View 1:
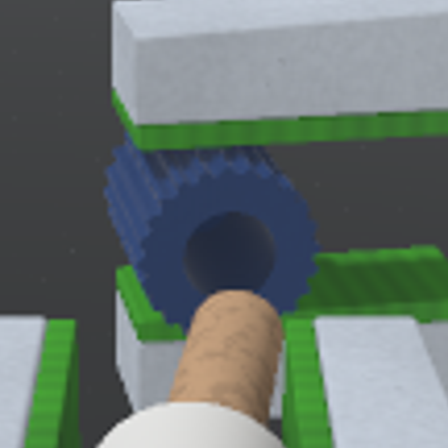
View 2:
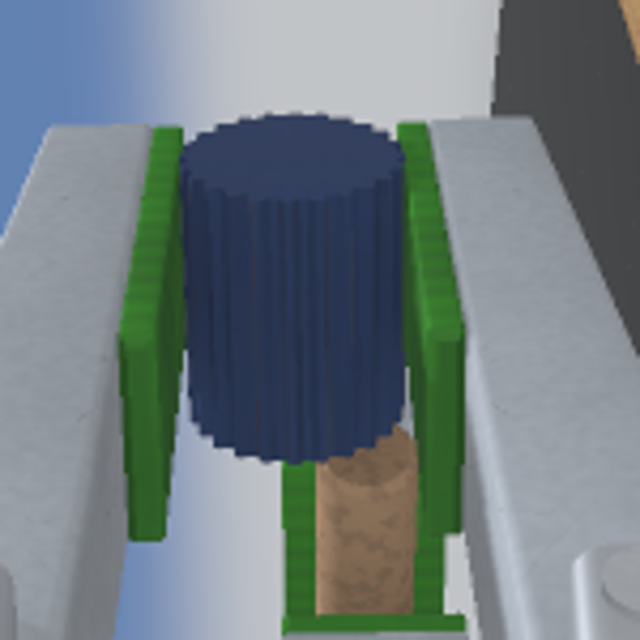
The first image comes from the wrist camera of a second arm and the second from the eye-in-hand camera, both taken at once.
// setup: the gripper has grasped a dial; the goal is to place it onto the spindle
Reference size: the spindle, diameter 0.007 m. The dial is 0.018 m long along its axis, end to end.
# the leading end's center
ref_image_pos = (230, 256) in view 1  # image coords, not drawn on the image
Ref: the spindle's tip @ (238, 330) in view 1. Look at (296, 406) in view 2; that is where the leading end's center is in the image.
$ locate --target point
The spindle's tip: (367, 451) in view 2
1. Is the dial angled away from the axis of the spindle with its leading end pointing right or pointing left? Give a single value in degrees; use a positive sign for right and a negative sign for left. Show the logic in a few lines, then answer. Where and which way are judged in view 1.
Leading end at (230, 256)
10 mm back along its center line: (205, 214)
If it were straight, that would be at (242, 214)
The difference has a component of 36.1 px left
At about 12.3 px/mm, that's 36.1 / 12.3 = 2.9 mm
Its back end leans asin(2.9 / 10) = 17° that way, so its leading end points right
Answer: 17
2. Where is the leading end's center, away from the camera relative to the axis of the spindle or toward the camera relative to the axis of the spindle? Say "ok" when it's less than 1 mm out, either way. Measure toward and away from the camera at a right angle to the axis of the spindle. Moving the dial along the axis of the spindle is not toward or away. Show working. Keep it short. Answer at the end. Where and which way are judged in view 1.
View 1: leading end at (230, 256), spindle at (238, 330)
View 2: leading end at (296, 406), spindle at (367, 451)
Let g be the gap along the axis, d the offset away from view 1's camera, and s the offset to the right in view 1
s ≈ -2.0 mm
In view 1 it looks 5.3 mm out along the axis: 0.39 g - 0.92 d - 0.02 s = 5.3
In view 2 it looks 2.8 mm out along the axis: 0.65 g + 0.22 d - 0.73 s = 2.8
Solving: g = 3.5 mm, d = -4.2 mm
Answer: Toward
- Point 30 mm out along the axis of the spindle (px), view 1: (270, 204)
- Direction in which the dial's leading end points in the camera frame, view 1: [0.18, 0.35, -0.92]
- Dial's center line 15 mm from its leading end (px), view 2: (292, 199)
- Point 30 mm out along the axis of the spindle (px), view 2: (372, 103)
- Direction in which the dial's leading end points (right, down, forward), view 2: [0.02, 0.94, 0.34]
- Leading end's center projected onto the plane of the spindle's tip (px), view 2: (297, 440)
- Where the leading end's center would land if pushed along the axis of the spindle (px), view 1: (225, 272)
